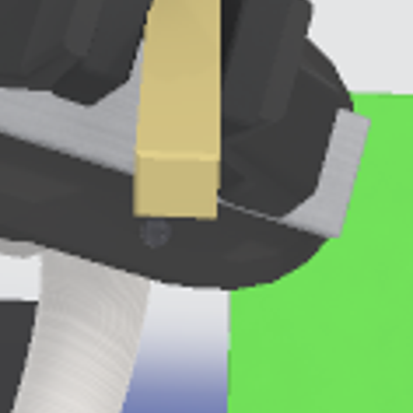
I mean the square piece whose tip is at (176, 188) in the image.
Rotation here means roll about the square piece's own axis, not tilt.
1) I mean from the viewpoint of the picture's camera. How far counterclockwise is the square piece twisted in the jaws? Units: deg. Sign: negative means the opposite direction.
20
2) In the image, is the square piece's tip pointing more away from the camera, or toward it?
Toward
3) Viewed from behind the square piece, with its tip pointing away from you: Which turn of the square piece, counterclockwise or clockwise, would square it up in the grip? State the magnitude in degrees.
Counterclockwise, 20°
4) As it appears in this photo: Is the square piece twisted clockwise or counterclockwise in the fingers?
Counterclockwise
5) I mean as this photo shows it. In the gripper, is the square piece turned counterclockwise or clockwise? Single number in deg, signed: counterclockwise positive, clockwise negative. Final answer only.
20
